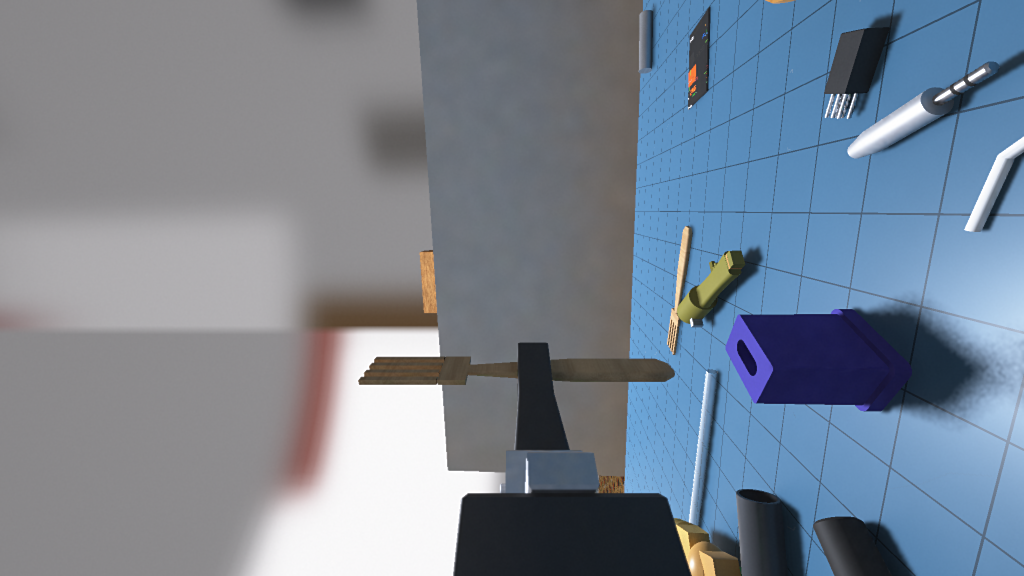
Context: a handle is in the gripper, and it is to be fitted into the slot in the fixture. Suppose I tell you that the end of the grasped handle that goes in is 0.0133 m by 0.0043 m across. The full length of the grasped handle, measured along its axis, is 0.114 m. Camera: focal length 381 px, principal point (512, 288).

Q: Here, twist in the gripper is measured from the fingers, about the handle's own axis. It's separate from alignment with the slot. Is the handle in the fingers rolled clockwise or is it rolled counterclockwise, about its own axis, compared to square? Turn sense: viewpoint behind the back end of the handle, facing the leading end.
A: counterclockwise
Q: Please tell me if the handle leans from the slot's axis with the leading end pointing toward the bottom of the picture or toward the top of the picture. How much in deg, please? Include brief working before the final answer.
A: Leading end at (670, 369)
50 mm back along its center line: (537, 369)
If it were straight, that would be at (537, 368)
The difference has a component of 1.1 px toward the bottom of the picture
At about 2.68 px/mm, that's 1.1 / 2.68 = 0.4 mm
Its back end leans asin(0.4 / 50) = 0° that way
So: 0°
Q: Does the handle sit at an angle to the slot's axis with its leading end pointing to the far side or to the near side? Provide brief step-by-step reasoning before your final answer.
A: If it were straight, the handle would be seen about 73° from end-on
It's seen about 68° from end-on
Its back end leans 73 - 68 = 5° to the near side, so its leading end points to the far side
So: far side
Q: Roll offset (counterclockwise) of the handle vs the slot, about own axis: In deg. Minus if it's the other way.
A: 21
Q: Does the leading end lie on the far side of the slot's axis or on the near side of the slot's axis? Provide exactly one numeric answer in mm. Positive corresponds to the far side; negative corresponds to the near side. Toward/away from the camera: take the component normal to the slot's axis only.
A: -2.3
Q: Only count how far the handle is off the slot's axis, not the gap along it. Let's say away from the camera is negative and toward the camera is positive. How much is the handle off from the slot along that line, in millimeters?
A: +2.3 mm
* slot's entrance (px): (746, 357)
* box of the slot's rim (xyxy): [736, 339, 756, 376]
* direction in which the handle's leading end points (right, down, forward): [1.00, 0.00, 0.00]
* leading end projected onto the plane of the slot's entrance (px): (751, 370)
